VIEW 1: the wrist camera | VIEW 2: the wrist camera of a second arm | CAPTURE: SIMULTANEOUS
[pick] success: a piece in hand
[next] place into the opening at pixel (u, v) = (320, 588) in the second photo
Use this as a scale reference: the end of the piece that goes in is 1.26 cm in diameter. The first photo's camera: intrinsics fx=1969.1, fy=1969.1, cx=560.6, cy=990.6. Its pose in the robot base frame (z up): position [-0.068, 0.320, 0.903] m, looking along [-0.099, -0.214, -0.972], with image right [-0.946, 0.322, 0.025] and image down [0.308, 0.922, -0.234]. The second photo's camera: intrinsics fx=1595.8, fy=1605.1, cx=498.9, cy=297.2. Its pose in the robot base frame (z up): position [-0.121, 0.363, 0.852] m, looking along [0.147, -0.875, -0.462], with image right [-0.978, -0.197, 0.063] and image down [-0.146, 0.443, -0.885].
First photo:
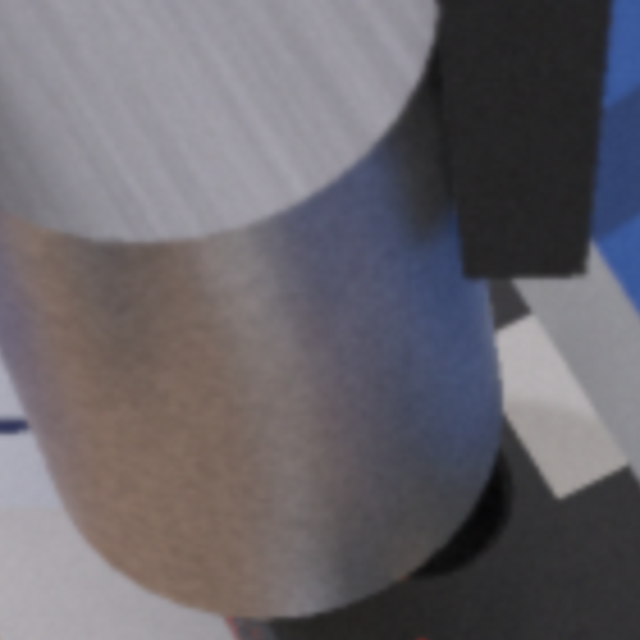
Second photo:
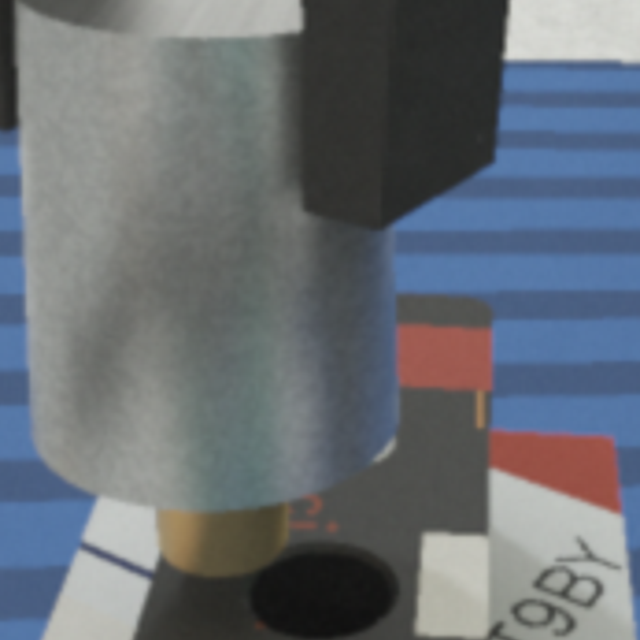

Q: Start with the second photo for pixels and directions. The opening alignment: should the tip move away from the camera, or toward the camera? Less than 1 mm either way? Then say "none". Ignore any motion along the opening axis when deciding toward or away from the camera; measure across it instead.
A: toward
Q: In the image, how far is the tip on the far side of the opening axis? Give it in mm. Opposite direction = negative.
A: 3.4
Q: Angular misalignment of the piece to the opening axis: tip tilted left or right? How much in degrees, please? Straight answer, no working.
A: 1° right
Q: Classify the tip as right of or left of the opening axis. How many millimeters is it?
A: 9.3 mm left
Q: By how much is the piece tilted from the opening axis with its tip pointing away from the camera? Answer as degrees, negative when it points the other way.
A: -2
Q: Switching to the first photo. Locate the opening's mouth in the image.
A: (421, 492)
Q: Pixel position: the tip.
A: (299, 503)
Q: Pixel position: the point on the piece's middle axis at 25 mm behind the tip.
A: (248, 319)
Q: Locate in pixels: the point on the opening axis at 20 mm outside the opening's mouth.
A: (408, 358)
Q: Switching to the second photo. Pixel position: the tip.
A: (223, 540)
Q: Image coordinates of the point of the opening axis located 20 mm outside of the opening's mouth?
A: (323, 410)
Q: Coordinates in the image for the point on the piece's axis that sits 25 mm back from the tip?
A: (215, 305)
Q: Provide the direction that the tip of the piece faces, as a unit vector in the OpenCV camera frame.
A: [-0.04, 0.90, 0.43]
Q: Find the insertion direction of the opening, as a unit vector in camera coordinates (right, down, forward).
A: [-0.06, 0.88, 0.46]
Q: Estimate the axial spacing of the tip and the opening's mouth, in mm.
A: 3.4
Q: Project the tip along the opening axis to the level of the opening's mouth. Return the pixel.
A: (224, 569)
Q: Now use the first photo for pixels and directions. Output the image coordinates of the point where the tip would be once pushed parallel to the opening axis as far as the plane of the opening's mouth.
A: (304, 524)
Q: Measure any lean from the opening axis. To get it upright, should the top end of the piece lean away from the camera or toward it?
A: toward
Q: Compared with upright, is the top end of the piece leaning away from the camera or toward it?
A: away
